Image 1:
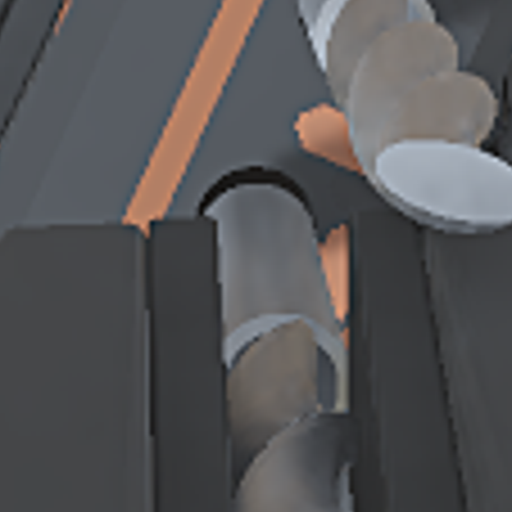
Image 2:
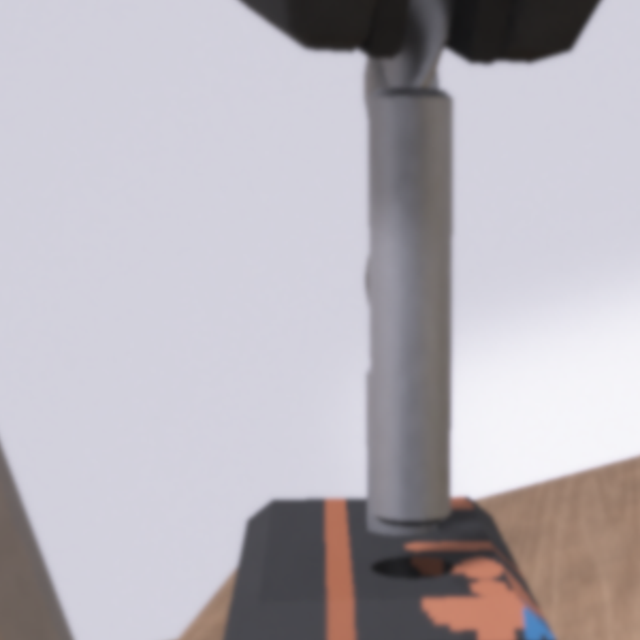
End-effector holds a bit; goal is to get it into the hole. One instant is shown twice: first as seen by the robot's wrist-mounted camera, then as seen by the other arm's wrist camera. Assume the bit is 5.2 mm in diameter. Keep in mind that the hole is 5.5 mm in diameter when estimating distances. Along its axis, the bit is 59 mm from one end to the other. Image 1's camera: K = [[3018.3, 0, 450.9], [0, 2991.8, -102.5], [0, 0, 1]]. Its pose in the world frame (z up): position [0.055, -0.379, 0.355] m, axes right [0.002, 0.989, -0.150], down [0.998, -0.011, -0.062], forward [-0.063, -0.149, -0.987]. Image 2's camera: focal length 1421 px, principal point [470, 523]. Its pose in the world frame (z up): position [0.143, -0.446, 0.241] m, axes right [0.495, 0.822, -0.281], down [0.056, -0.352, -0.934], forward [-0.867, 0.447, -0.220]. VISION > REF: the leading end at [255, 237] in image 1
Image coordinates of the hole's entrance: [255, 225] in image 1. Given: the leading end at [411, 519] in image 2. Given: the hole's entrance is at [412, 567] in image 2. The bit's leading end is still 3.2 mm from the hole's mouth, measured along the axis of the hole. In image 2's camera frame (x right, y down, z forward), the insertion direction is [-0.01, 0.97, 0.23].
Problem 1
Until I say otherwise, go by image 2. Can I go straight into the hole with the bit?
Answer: Yes. It's lined up and straight, so guide it straight in.
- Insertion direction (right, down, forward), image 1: [-0.10, -0.09, 0.99]
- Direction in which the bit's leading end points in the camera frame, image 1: [-0.10, -0.09, 0.99]
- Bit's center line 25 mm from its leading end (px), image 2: [410, 119]
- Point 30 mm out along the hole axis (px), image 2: [412, 88]
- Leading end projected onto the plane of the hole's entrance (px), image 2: [411, 567]
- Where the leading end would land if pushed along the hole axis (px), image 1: [253, 223]
